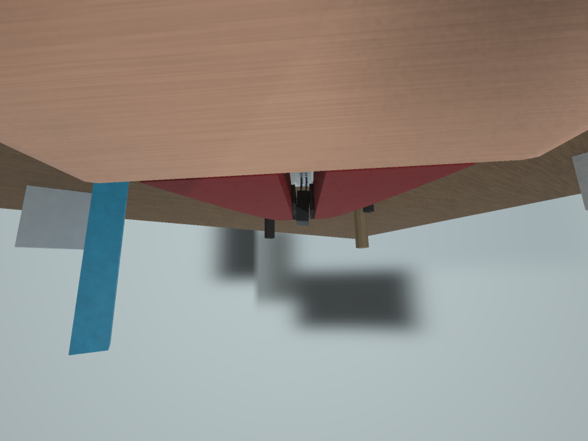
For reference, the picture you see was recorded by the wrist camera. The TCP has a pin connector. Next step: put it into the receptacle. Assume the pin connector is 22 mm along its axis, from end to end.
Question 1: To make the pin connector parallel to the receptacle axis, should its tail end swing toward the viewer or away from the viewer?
Toward
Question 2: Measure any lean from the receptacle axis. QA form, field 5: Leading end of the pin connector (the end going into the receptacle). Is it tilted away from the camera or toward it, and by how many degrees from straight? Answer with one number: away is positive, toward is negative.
-4.2°
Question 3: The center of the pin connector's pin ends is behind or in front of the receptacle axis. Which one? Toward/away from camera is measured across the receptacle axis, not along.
In front
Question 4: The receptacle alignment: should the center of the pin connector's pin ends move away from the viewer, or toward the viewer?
Away
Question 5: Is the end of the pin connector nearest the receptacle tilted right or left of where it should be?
right
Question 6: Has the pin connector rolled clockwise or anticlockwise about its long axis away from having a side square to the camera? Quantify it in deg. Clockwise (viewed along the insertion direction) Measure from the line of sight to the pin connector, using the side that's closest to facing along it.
Anticlockwise, 1.1°
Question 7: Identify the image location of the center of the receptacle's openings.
(304, 178)
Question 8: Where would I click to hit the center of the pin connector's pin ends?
(304, 181)
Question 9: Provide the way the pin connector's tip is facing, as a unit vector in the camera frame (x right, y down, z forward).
[0.04, -0.99, 0.13]
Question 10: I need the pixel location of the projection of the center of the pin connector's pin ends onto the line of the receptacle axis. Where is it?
(304, 183)
